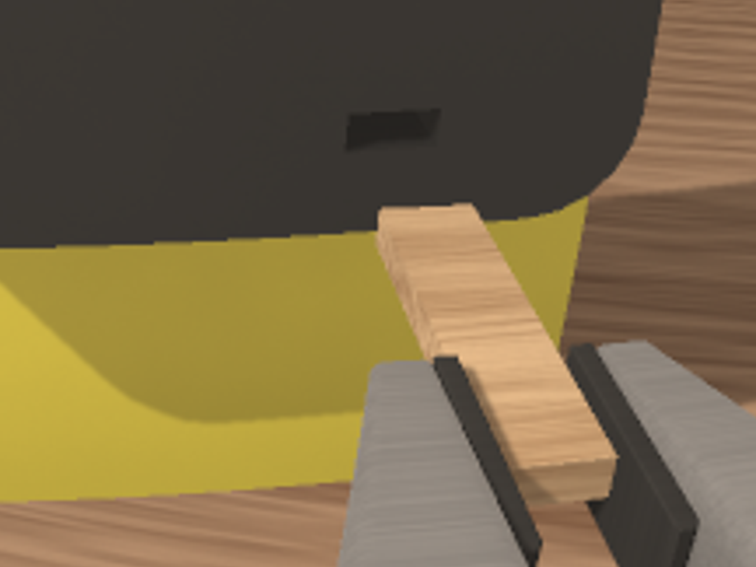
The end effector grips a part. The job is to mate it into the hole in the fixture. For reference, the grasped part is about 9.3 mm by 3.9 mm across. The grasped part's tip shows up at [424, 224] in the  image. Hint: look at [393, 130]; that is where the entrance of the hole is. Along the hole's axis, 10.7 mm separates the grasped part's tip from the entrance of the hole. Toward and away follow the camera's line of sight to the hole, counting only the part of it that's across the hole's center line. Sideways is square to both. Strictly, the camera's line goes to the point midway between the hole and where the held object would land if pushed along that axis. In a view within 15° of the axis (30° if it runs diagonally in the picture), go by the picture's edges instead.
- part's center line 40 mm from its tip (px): [548, 473]
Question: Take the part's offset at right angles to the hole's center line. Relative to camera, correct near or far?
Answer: Near
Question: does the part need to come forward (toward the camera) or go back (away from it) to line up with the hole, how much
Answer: forward, 4.4 mm
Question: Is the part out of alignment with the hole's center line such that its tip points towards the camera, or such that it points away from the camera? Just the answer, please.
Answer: away
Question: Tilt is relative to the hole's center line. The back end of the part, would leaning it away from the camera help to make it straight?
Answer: Yes
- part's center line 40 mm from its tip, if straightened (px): [567, 497]
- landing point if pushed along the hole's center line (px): [395, 170]
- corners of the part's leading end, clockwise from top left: [379, 209], [472, 204], [468, 239], [375, 244]
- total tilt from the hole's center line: 5 degrees
